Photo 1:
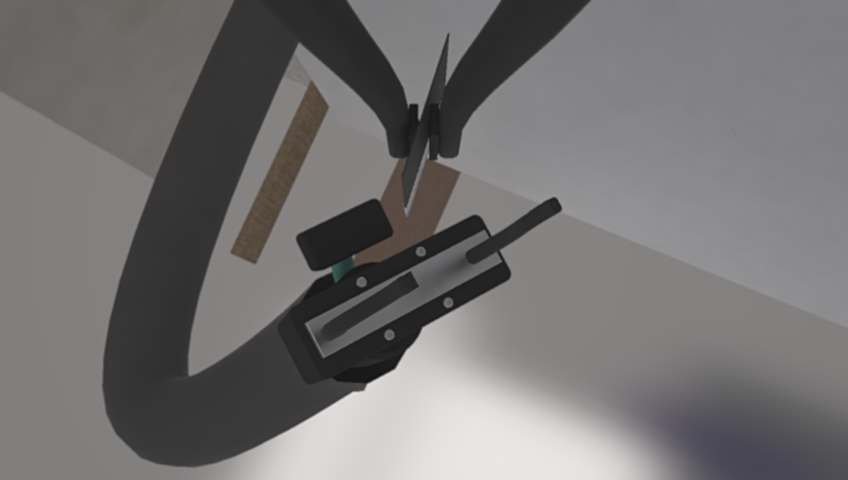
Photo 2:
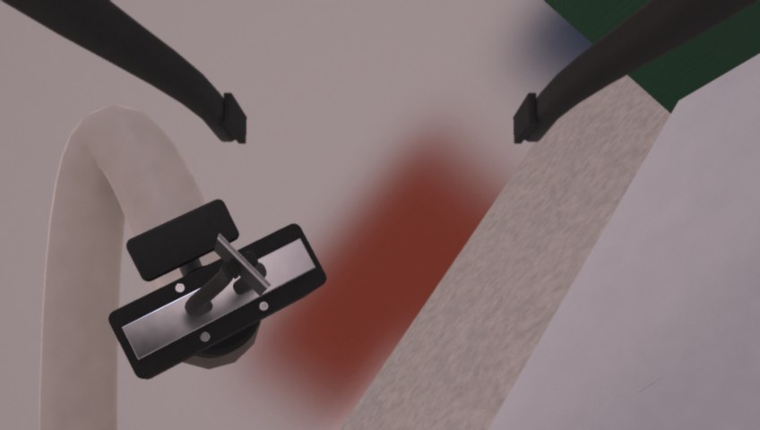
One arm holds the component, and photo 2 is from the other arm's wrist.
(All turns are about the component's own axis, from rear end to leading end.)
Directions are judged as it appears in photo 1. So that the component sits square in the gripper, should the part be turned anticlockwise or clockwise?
Anticlockwise
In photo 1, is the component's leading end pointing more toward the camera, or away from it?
Away
